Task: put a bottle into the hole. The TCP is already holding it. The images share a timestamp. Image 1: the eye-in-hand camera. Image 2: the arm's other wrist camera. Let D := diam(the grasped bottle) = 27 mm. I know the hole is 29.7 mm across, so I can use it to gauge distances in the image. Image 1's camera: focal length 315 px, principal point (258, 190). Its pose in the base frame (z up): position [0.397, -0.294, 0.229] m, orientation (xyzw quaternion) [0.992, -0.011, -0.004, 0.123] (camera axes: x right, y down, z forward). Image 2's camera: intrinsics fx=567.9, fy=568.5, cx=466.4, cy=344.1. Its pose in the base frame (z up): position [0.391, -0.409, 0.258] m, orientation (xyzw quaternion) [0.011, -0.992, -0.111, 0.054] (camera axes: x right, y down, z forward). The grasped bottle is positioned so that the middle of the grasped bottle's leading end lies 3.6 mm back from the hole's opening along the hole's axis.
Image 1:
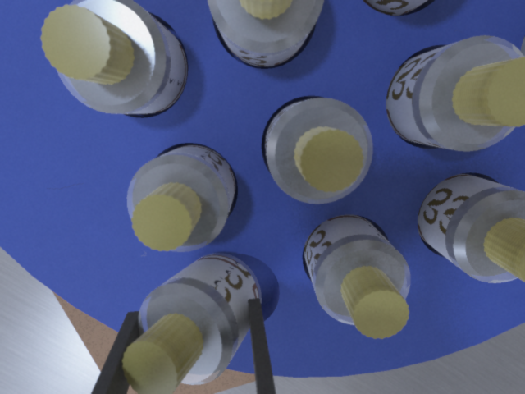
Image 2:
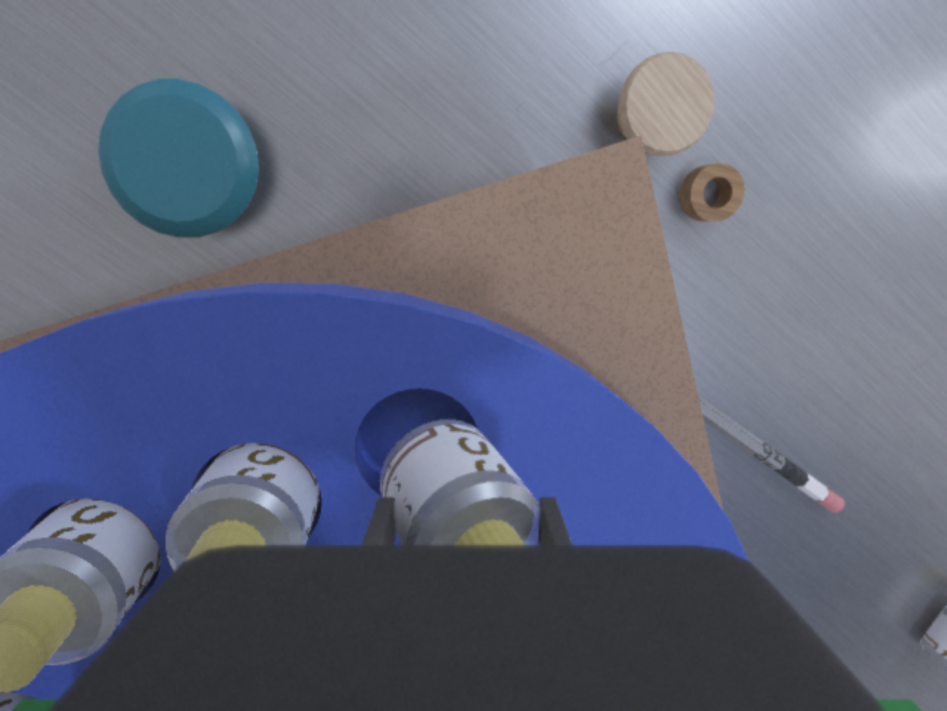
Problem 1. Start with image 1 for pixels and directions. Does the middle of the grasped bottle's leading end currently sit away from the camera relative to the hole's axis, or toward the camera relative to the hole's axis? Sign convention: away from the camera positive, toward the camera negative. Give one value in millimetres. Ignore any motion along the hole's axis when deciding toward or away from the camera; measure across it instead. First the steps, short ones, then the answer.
Image 1: leading end at (224, 290), hole at (237, 292)
Image 2: leading end at (435, 468), hole at (418, 448)
Let g be the gap along the axis, d the offset away from image 1's camera, and s the offset to the right in image 1
s ≈ -4.4 mm
In image 1 it looks -0.3 mm out along the axis: 0.53 g + 0.84 d + 0.03 s = -0.3
In image 2 it looks 4.7 mm out along the axis: 0.39 g - 0.89 d - 0.23 s = 4.7
Solving: g = 3.7 mm, d = -2.5 mm
Final answer: -2.5

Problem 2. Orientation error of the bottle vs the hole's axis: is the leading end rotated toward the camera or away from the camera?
Away

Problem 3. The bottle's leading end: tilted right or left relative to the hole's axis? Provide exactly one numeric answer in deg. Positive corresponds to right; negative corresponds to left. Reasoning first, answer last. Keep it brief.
Leading end at (224, 290)
30 mm back along its center line: (176, 341)
If it were straight, that would be at (210, 358)
The difference has a component of 36.4 px left
At about 4.12 px/mm, that's 36.4 / 4.12 = 8.8 mm
Its tail end leans asin(8.8 / 30) = 17° that way, so its leading end points right
Final answer: 17

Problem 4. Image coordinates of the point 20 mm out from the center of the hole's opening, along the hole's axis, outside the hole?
(232, 331)

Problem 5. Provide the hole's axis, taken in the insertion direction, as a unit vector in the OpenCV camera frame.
[0.01, -0.24, 0.97]

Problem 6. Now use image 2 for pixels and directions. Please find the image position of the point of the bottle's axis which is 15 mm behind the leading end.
(457, 506)

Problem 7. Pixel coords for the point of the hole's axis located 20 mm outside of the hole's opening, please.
(420, 488)

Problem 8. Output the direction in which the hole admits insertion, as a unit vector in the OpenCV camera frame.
[-0.10, -0.22, 0.97]

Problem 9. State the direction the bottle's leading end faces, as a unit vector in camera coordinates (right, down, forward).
[-0.37, -0.34, 0.87]

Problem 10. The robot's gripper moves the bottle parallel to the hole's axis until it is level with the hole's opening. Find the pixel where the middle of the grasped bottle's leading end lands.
(434, 461)

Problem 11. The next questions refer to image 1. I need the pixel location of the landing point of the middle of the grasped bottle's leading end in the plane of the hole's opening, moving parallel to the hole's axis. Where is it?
(225, 284)

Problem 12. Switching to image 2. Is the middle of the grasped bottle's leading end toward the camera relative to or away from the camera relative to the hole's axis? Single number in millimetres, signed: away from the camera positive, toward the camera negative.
3.7

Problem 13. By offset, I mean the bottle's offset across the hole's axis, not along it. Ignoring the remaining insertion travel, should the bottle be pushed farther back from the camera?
No.

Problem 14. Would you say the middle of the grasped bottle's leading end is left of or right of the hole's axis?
Right

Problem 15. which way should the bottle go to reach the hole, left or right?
left

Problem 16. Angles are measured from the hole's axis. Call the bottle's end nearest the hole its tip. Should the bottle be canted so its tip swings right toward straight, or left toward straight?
Right

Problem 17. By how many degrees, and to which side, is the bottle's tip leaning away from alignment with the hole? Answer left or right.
15 degrees, left
